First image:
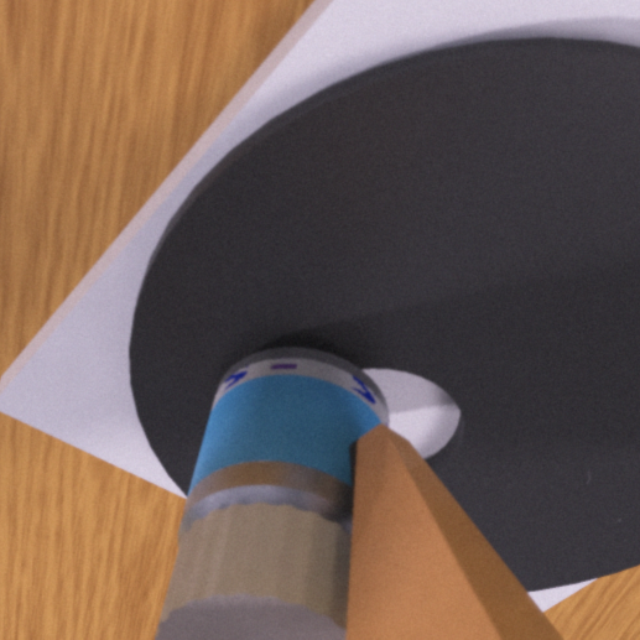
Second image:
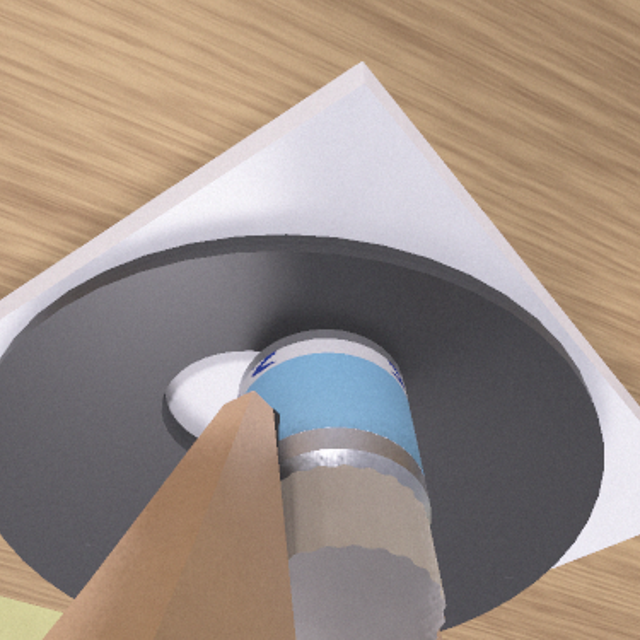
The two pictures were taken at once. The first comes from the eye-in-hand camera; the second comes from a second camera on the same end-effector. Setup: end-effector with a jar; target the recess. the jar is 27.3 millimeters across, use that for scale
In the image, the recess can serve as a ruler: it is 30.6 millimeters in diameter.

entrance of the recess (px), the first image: (371, 435)
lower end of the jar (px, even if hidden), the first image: (303, 403)
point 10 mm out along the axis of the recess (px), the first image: (375, 486)
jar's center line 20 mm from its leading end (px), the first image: (285, 511)
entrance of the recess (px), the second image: (250, 414)
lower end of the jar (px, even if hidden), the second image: (320, 388)
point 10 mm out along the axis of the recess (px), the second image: (246, 463)
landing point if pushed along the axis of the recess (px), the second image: (320, 380)
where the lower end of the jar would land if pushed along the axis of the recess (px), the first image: (303, 395)
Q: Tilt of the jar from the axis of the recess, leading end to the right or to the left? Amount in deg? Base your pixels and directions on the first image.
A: right, 7°
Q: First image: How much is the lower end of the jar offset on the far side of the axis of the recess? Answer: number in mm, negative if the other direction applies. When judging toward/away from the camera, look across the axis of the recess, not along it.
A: -10.1
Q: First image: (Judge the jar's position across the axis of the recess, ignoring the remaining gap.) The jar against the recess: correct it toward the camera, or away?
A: away
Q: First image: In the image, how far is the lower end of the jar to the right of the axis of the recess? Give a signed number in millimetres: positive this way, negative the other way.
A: -10.6
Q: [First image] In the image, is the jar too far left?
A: Yes
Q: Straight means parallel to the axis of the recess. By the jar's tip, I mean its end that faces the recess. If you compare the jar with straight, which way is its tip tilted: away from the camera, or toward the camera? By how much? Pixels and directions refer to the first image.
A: Away from the camera, 2 degrees
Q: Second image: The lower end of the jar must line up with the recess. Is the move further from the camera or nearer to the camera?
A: further
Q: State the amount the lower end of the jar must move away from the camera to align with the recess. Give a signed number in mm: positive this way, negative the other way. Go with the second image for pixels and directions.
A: 9.0
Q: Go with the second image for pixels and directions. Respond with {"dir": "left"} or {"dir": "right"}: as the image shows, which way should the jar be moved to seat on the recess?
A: {"dir": "left"}
